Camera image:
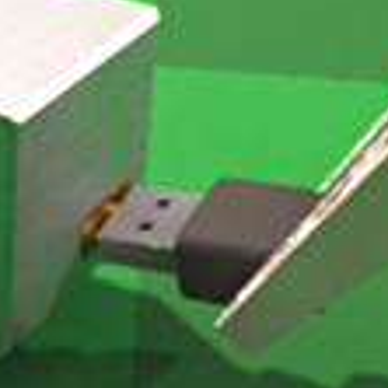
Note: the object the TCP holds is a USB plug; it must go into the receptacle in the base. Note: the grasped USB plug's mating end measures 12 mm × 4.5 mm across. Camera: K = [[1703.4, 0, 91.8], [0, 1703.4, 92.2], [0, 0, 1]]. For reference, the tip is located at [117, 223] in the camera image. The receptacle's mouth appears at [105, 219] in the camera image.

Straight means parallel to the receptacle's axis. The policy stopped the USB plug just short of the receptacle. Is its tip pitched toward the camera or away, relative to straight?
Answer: Its tip is pitched away from the camera.
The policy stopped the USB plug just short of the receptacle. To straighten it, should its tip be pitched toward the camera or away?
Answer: Its tip should be pitched toward the camera.
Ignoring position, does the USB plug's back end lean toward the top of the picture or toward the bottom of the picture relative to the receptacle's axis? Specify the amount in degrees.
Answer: 7.6 degrees up
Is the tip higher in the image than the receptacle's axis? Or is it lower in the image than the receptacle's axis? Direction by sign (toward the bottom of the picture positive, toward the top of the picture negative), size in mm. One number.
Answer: 0
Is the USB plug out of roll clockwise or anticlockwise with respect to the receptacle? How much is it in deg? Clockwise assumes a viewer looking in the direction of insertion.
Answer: 8.8 degrees anticlockwise
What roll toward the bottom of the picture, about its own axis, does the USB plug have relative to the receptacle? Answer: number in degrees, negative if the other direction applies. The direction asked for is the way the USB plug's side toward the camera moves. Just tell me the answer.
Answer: 8.8
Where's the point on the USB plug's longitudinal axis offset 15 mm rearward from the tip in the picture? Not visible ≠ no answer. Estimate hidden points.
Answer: [223, 239]
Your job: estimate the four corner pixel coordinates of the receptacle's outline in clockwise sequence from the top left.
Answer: [84, 223], [128, 184], [125, 215], [82, 255]
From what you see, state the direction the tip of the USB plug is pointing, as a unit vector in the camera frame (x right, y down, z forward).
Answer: [-0.88, -0.11, 0.46]
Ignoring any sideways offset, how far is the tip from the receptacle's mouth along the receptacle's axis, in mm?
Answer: 2 mm
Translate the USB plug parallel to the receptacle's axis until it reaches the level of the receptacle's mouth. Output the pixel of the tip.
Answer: [106, 219]
